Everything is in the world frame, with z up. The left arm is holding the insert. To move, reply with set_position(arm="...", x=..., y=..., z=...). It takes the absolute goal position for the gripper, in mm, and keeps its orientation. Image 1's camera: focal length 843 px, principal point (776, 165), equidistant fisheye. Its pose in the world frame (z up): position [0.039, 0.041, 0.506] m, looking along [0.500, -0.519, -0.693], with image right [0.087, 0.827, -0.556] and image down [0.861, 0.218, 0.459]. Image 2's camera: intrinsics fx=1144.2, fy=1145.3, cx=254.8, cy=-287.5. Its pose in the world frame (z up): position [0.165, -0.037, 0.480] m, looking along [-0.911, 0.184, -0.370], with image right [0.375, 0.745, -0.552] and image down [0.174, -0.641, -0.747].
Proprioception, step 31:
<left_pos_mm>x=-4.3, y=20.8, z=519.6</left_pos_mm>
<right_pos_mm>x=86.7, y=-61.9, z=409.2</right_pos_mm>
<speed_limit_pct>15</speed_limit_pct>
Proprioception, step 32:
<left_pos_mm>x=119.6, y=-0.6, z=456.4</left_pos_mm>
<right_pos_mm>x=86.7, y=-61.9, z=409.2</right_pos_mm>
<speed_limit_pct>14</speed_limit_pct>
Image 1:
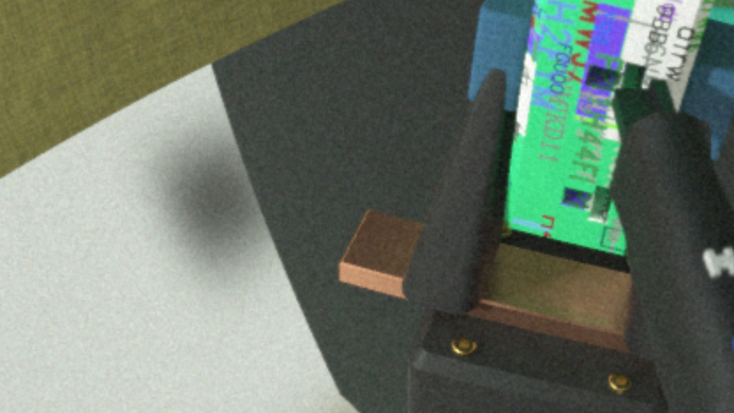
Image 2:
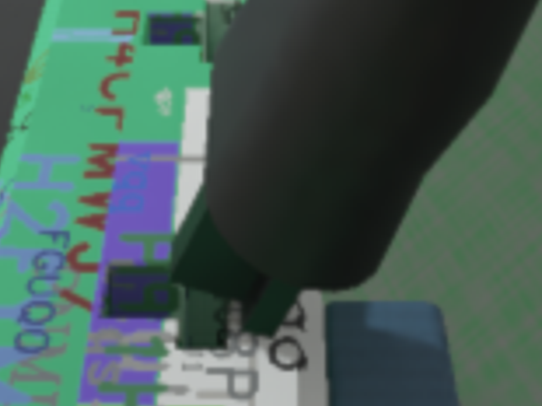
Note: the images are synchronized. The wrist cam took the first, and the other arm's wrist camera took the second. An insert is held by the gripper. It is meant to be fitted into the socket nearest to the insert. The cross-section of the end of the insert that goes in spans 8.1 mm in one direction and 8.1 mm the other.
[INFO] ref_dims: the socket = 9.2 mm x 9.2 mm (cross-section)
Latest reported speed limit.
14%

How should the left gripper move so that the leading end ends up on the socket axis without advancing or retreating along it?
set_position(arm="left", x=118.0, y=-3.4, z=458.6)
